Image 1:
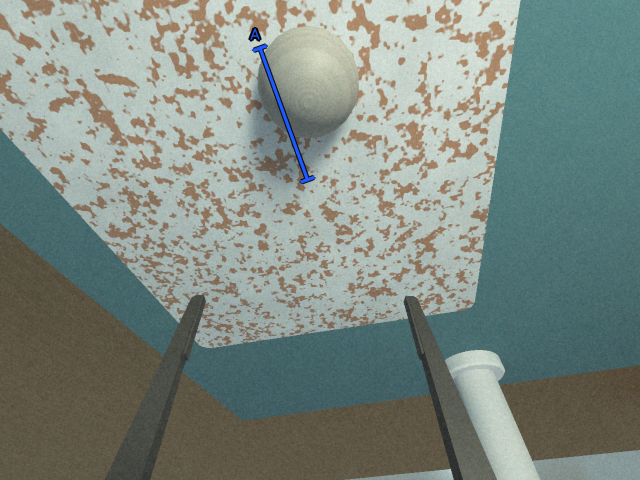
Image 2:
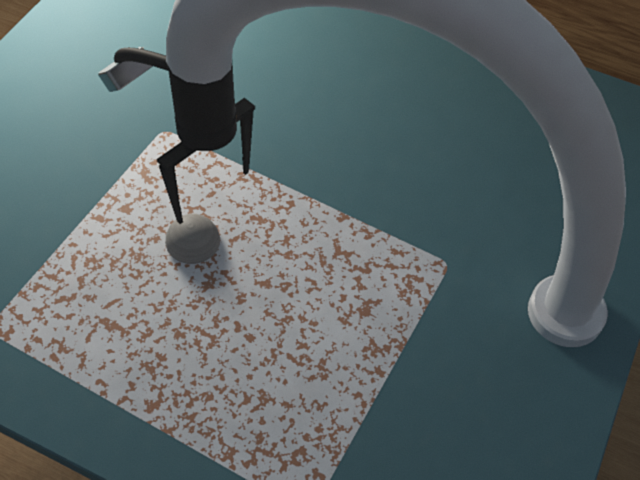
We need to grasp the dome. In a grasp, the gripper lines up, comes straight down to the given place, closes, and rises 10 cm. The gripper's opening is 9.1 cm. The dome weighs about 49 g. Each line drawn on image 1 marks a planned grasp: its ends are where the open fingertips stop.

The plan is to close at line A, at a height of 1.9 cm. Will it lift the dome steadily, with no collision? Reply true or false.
false
